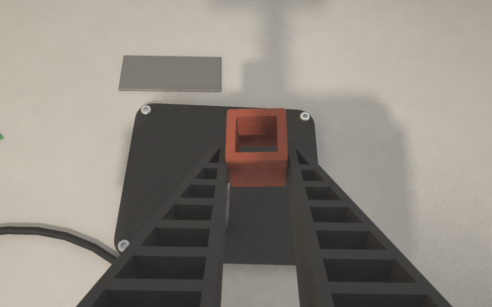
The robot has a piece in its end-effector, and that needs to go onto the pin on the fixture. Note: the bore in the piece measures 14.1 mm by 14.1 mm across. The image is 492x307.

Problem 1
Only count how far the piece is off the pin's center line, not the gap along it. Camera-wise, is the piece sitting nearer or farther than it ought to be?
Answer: farther

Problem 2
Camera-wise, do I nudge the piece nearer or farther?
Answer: nearer

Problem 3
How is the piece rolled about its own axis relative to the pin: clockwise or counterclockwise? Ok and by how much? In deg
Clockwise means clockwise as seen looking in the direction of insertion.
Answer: 0 degrees

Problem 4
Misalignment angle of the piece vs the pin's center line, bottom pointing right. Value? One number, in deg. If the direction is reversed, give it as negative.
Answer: 7

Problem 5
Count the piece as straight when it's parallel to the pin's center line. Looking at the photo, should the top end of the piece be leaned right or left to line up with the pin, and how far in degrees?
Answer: Right, 7°

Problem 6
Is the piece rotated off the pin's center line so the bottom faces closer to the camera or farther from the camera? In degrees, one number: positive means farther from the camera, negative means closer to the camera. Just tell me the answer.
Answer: 1
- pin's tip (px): [215, 194]
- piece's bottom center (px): [258, 162]
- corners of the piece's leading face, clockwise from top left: [232, 139], [284, 138], [286, 186], [231, 187]
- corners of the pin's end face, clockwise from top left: [203, 182], [230, 182], [229, 208], [201, 207]
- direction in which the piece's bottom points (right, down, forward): [0.06, 0.48, 0.88]
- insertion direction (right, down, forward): [-0.06, 0.48, 0.87]
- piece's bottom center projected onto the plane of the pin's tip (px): [255, 178]
